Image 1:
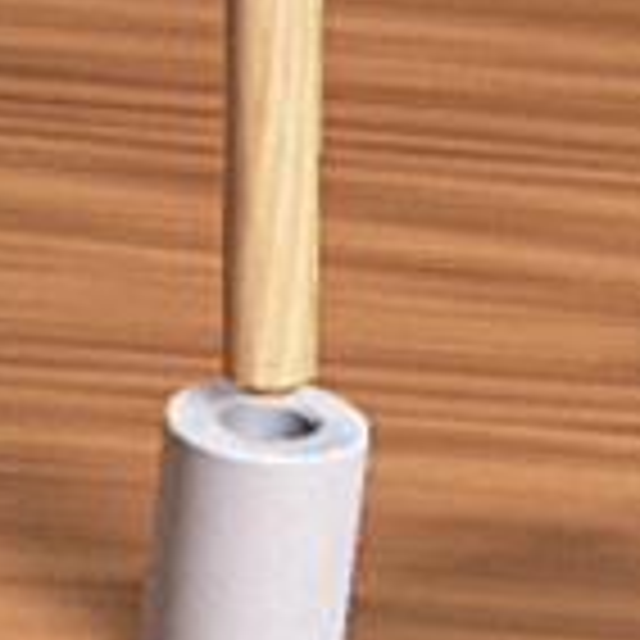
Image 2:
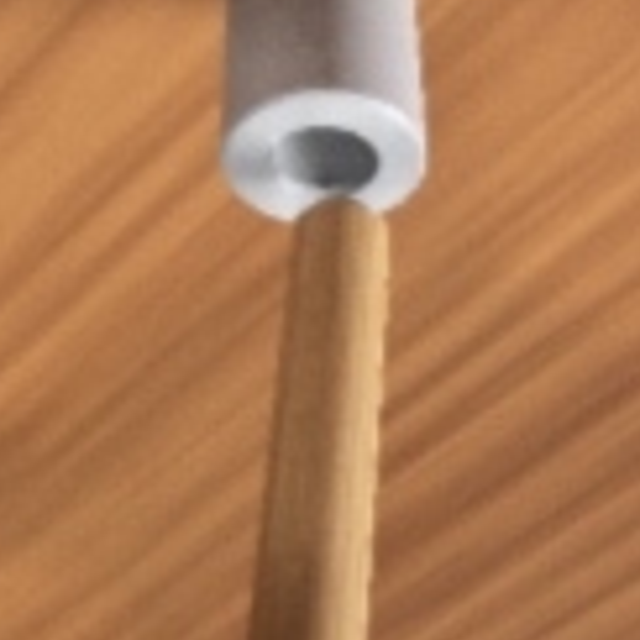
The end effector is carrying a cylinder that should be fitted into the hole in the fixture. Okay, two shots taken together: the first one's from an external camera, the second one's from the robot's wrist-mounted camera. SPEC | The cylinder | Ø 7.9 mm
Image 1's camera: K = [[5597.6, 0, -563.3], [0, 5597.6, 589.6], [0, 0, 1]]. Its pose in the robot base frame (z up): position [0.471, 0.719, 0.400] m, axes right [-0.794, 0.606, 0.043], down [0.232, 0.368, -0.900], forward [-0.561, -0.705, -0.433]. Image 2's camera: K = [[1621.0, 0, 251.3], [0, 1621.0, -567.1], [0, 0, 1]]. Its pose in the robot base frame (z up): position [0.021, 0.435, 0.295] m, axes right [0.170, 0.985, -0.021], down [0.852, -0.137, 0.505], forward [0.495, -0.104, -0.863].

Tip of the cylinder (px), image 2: [342, 214]
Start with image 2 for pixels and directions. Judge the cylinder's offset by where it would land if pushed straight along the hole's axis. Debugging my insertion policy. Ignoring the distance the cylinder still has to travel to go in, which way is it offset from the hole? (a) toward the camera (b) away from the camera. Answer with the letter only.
b
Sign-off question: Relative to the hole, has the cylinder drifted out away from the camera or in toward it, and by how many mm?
Out away from the camera, 1.6 mm
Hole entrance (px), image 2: [322, 163]
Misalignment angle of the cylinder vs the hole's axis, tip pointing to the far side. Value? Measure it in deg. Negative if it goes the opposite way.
-2
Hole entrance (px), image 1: [266, 417]
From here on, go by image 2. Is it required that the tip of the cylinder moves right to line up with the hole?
No
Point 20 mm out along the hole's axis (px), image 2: [327, 405]
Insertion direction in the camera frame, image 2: [0.02, -0.51, 0.86]
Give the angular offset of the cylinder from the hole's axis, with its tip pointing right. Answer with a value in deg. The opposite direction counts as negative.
6
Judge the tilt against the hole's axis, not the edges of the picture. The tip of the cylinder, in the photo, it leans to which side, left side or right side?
right
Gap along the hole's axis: 3.7 mm
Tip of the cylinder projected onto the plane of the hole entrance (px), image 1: [263, 427]
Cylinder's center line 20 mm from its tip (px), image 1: [271, 162]
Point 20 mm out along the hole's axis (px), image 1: [292, 200]
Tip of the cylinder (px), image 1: [268, 387]
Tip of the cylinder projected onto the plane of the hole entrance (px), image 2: [341, 174]
